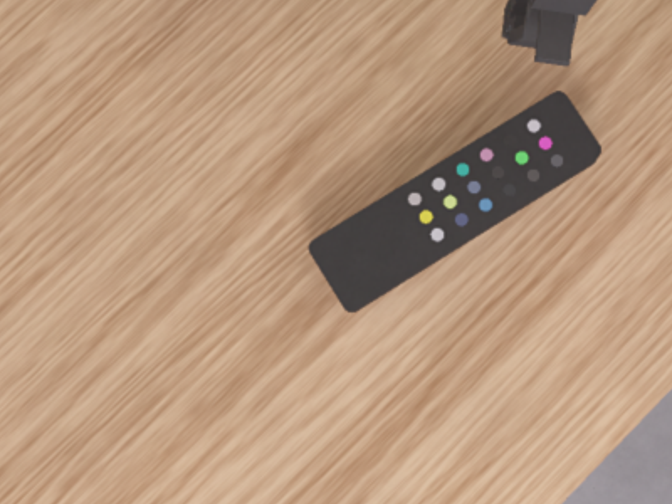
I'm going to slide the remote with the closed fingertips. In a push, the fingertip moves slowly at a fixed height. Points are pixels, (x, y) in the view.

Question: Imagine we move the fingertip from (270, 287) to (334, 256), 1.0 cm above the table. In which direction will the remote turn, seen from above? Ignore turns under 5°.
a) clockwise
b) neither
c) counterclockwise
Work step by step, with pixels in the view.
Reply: In the view, it goes mostly right.
The center of mass is at (455, 201).
The push's line passes through the center of mass.
Pushing right, through the center of mass, slides it with almost no turn.
Answer: b
